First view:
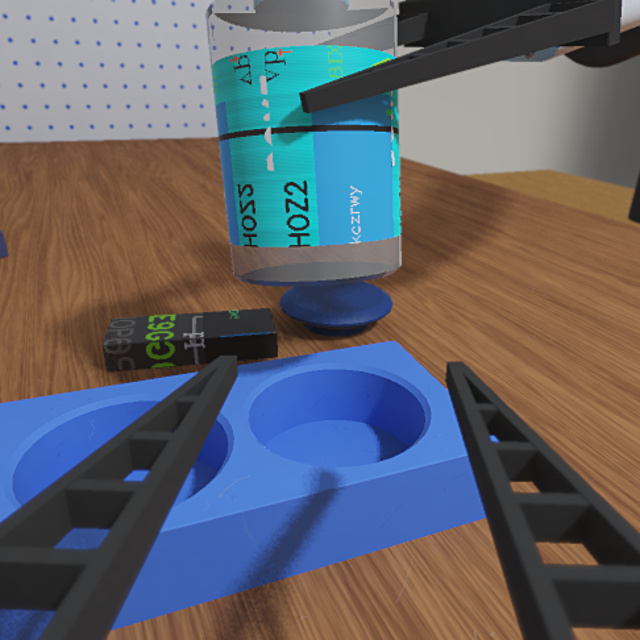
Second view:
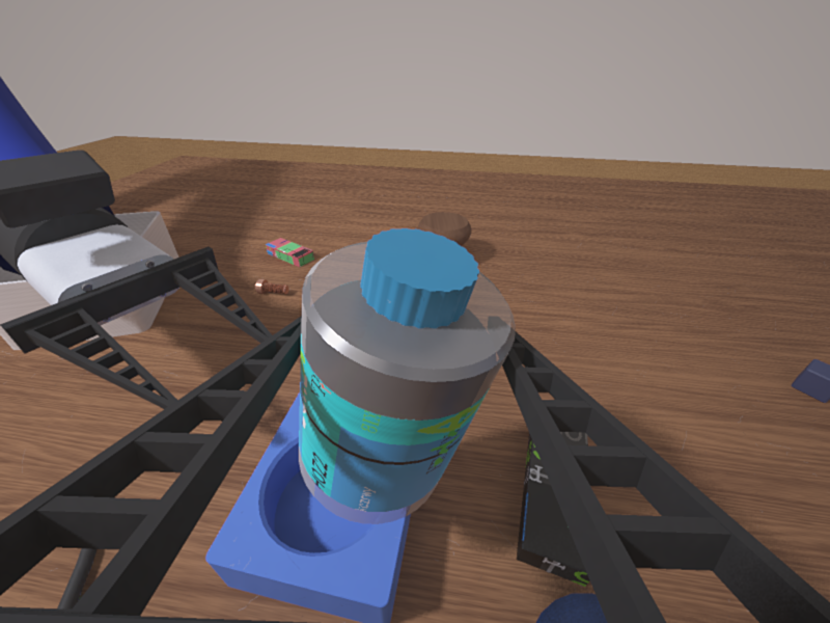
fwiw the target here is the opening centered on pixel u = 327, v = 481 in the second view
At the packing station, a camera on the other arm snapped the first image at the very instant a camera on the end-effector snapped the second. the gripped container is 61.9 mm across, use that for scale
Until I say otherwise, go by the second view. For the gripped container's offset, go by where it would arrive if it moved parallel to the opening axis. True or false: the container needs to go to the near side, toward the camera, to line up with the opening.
False
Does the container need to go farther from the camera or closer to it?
Farther from the camera, by 14.6 mm.
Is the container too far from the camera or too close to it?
Too close to the camera, by 14.6 mm.
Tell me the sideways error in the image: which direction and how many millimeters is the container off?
Right, 23.1 mm
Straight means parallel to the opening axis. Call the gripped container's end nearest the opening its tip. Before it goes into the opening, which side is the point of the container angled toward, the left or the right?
It's angled toward the left.
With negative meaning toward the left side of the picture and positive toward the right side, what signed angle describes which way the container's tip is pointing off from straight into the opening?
-10°
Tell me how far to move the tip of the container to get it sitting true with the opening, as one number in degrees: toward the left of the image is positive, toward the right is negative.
-10°
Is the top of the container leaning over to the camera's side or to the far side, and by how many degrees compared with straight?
To the camera's side, 5 degrees.
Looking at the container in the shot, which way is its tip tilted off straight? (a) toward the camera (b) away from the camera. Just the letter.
b
